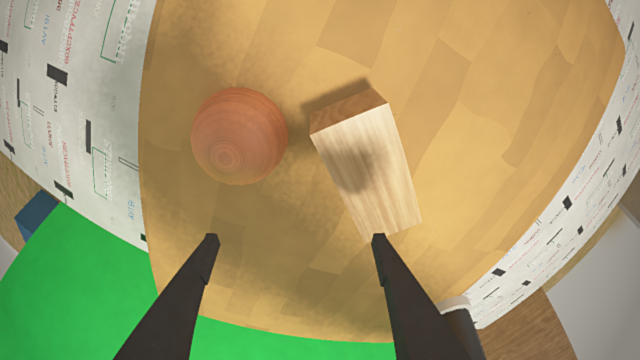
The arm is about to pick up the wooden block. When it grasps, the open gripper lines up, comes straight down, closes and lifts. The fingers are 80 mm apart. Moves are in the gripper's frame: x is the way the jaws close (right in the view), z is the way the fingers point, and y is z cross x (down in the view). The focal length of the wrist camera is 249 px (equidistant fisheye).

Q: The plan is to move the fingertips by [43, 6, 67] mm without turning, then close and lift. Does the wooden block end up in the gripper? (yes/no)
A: yes

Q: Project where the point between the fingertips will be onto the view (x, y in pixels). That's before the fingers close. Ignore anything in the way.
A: [357, 178]

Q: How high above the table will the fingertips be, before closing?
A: 8 mm

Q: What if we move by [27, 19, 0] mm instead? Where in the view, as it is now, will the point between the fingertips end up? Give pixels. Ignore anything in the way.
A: [343, 262]

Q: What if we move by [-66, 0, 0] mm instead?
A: [177, 236]

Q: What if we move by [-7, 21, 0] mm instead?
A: [283, 265]

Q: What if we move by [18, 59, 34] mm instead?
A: [324, 260]

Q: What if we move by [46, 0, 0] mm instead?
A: [382, 238]

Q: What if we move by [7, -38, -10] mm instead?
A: [305, 192]
